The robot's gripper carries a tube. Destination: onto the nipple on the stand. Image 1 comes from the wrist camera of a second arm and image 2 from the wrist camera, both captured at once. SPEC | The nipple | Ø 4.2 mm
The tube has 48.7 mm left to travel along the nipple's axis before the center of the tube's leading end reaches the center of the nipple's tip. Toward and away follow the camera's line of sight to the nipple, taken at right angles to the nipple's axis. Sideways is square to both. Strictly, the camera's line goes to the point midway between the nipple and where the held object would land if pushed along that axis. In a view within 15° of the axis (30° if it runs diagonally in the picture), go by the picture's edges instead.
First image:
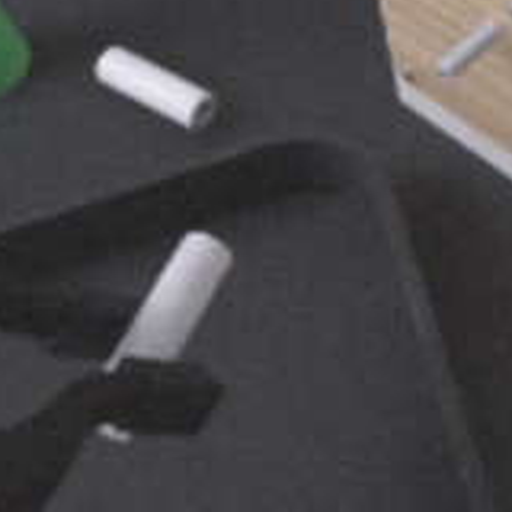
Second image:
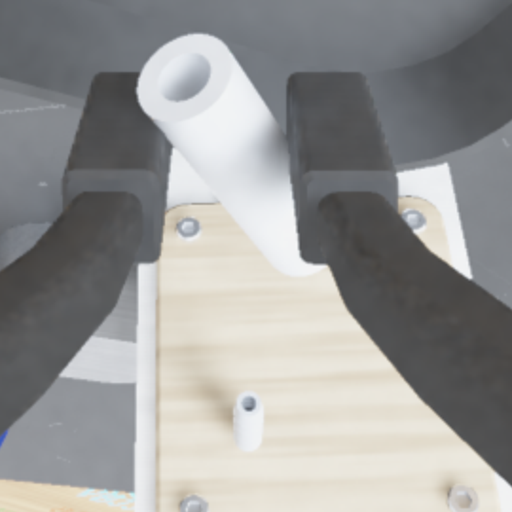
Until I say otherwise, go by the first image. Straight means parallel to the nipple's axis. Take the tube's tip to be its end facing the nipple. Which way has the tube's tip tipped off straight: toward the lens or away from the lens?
Away from the lens, by 11.9°.

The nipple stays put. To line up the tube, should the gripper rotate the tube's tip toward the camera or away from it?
Rotate the tip 11.9° toward the camera.

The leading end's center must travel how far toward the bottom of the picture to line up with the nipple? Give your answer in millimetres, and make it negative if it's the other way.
3.8

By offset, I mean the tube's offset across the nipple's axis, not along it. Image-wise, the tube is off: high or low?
High

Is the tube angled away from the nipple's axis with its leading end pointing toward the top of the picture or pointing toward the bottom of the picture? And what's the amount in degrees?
up, 18.4 degrees

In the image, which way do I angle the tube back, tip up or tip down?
Tip down

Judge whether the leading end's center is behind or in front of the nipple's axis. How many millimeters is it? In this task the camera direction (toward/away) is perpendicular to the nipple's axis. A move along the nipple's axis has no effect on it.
behind, 3.0 mm

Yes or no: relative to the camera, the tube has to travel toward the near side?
Yes
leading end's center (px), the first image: (209, 248)
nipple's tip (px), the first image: (442, 74)
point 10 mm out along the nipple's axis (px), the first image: (402, 109)
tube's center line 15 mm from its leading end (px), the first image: (158, 332)
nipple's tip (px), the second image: (249, 403)
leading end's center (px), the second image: (303, 237)
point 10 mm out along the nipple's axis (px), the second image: (250, 377)
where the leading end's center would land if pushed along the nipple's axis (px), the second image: (284, 400)
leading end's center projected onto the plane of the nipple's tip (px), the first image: (424, 63)
